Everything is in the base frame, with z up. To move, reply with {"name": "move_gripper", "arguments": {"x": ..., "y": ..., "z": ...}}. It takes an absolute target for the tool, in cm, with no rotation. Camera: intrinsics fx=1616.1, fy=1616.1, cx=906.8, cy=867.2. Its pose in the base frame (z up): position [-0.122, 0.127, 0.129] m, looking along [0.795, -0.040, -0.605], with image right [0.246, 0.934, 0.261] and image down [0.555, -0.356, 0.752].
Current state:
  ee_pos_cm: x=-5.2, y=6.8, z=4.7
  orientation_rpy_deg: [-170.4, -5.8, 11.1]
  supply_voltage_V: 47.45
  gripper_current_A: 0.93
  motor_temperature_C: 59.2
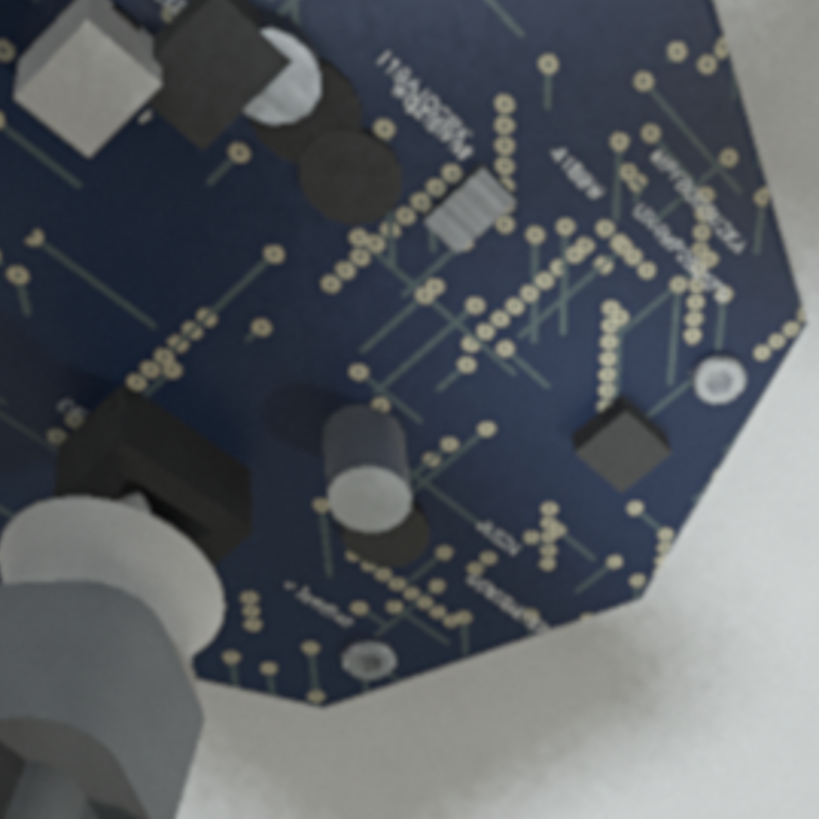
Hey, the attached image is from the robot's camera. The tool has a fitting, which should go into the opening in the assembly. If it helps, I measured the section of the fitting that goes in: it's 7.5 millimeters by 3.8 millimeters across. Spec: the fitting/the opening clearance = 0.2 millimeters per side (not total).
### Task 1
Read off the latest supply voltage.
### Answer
47.45 V

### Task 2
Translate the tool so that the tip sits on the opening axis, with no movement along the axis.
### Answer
{"name": "move_gripper", "arguments": {"x": -4.9, "y": 6.8, "z": 4.7}}
